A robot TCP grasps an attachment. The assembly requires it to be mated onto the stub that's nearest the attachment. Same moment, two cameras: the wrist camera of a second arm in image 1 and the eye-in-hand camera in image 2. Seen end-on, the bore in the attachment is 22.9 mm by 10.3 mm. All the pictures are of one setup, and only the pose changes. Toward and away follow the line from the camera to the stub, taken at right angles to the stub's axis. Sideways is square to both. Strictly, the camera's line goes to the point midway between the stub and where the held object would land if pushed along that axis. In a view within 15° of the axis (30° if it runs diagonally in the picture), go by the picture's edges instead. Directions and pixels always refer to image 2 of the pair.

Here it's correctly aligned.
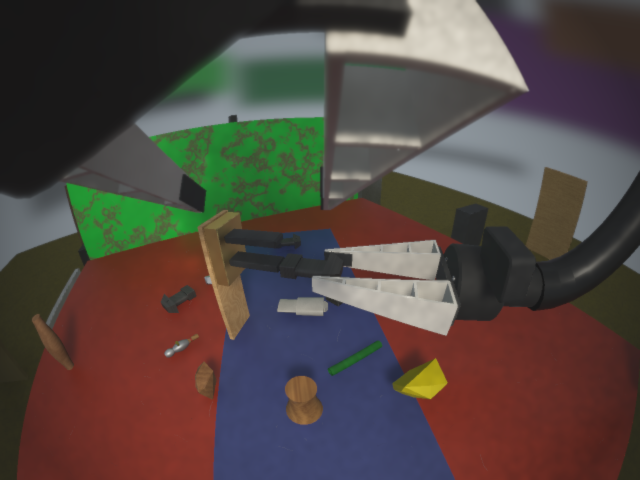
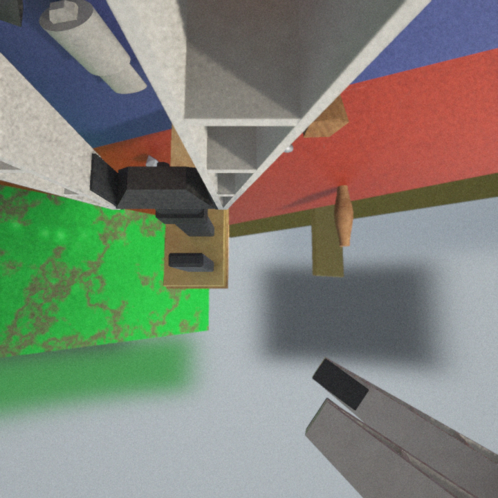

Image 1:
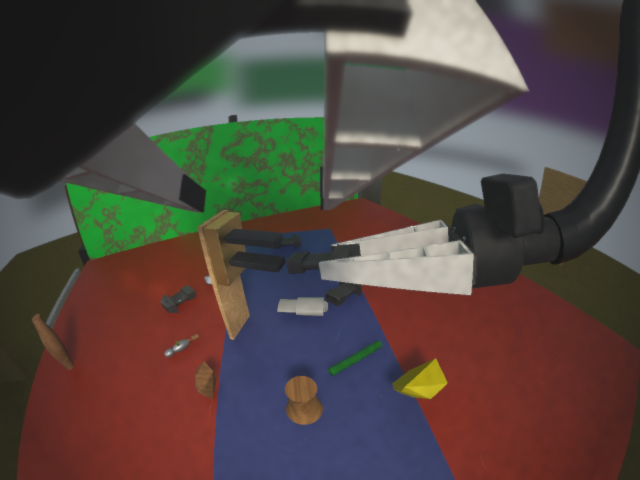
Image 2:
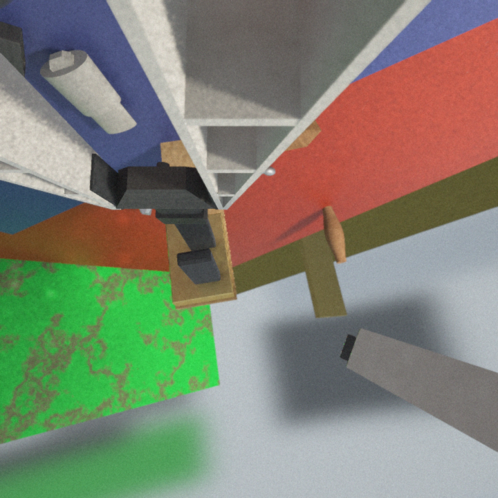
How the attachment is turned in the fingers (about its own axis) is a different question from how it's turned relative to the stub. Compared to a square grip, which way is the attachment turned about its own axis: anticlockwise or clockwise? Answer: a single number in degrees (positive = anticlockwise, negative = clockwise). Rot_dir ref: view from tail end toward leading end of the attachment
0.0
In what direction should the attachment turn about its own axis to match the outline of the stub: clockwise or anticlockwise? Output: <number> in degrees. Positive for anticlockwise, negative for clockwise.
9.5
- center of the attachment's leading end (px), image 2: (185, 212)
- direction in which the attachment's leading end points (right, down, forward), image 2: [0.00, 0.13, 0.99]

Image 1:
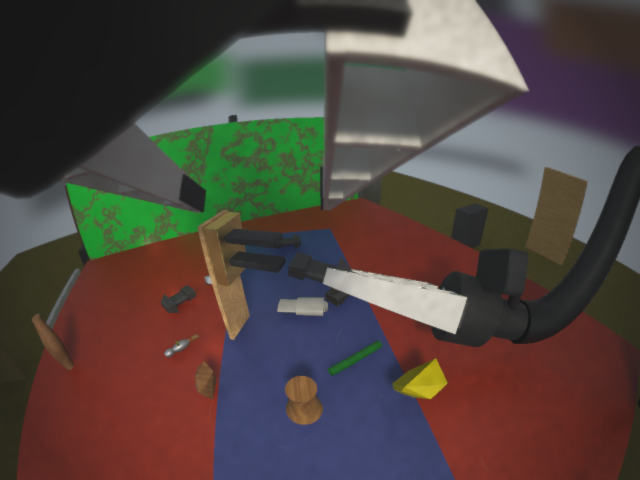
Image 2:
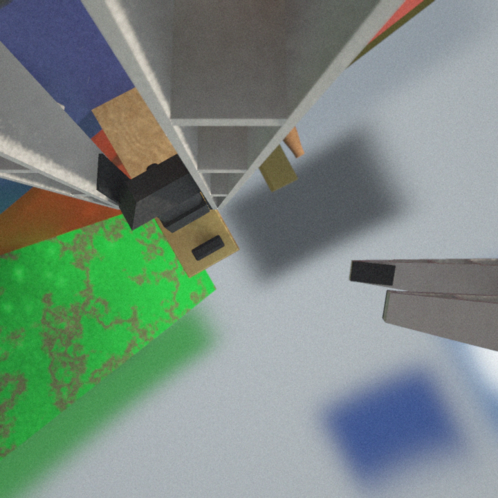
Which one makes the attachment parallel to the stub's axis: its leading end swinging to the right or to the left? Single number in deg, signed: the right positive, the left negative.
-5.5
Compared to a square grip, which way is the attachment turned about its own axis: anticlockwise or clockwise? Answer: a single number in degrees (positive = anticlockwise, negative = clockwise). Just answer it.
30.7
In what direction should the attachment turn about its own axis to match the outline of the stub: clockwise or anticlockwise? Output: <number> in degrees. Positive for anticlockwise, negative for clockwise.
-1.0
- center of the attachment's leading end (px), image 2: (185, 212)
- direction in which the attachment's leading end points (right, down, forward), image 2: [0.00, 0.13, 0.99]

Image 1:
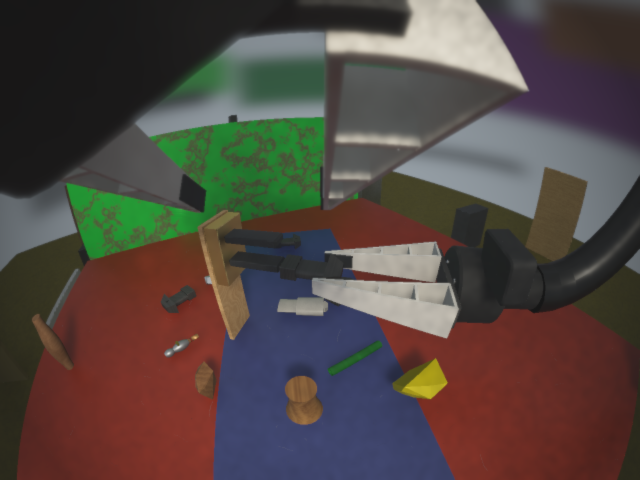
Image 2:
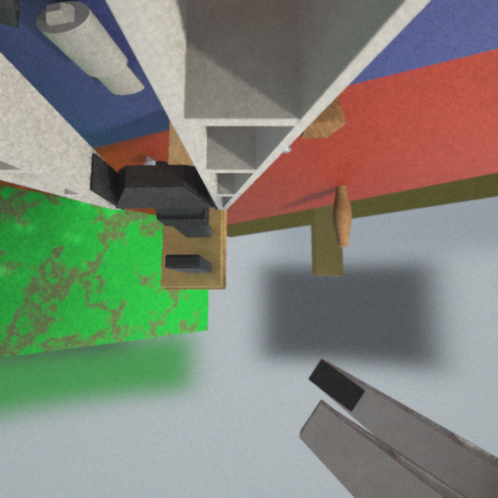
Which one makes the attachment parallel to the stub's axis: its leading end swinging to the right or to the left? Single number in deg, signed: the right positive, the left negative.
-1.8
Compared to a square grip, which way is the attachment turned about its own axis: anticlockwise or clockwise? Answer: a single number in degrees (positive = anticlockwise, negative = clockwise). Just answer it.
0.0
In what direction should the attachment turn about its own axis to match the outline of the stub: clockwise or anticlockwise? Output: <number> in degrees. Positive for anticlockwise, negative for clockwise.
0.0
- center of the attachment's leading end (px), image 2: (187, 214)
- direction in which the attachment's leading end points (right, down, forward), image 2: [0.03, 0.16, 0.99]

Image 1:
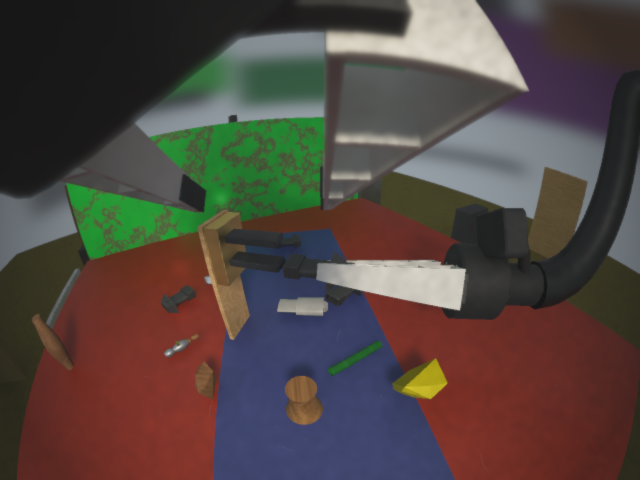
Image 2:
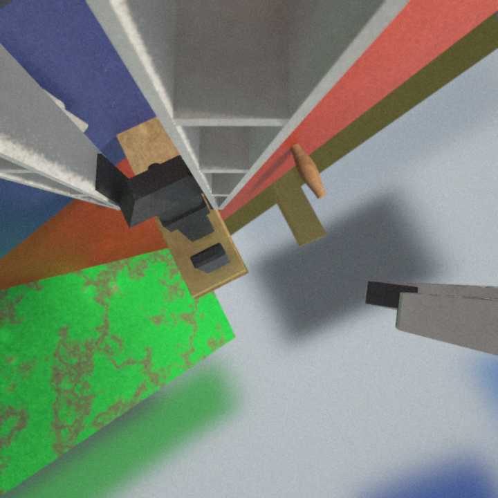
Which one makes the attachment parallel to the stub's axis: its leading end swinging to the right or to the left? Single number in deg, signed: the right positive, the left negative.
-0.4
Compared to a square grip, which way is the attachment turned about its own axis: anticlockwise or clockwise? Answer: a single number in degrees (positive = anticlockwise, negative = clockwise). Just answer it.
26.7
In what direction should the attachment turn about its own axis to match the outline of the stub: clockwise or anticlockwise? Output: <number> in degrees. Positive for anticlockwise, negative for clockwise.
0.0
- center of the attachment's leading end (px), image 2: (185, 212)
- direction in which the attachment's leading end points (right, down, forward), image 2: [0.00, 0.13, 0.99]
